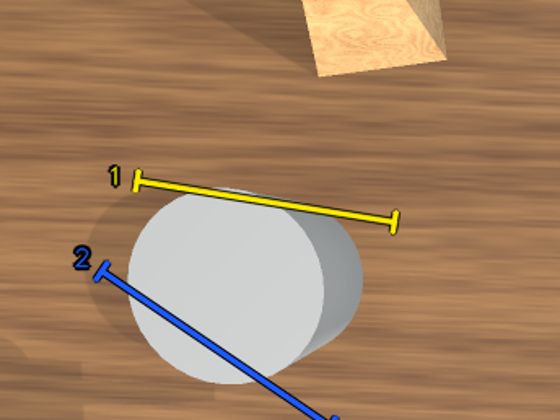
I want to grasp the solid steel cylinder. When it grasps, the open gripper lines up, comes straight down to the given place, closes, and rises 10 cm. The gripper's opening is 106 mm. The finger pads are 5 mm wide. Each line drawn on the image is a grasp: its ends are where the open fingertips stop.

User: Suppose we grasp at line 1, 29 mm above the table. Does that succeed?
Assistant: No.
